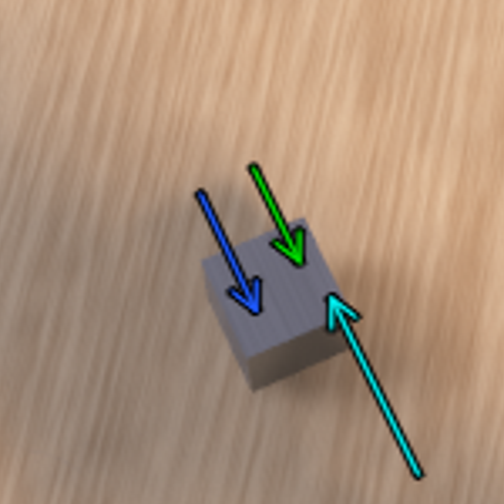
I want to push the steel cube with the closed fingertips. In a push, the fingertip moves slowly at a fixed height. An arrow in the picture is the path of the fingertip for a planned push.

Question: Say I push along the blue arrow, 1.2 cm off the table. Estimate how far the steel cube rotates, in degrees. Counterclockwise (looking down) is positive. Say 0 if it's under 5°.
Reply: 38
